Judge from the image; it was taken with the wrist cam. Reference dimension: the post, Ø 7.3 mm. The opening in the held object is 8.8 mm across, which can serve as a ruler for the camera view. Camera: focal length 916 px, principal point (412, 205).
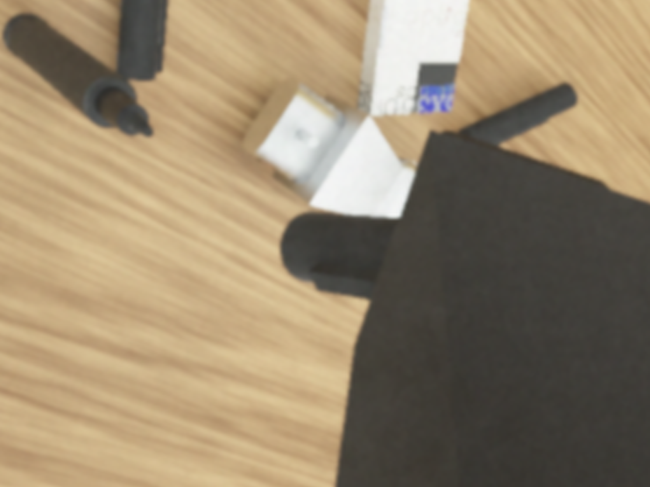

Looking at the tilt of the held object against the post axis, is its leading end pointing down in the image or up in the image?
down
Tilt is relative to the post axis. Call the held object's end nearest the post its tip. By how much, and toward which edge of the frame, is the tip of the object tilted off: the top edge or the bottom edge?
18° toward the bottom edge
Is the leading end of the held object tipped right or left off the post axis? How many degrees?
left, 6°
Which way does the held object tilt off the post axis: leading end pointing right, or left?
left
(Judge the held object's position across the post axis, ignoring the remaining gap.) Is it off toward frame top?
No
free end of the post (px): (148, 132)
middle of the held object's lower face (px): (308, 246)
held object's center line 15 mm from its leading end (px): (368, 253)
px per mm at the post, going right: 5.2
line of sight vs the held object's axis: 34°
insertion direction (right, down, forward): [-0.58, -0.35, 0.73]
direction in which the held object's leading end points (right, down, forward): [-0.64, -0.03, 0.77]
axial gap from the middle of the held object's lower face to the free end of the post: 54 mm
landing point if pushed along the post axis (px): (170, 139)
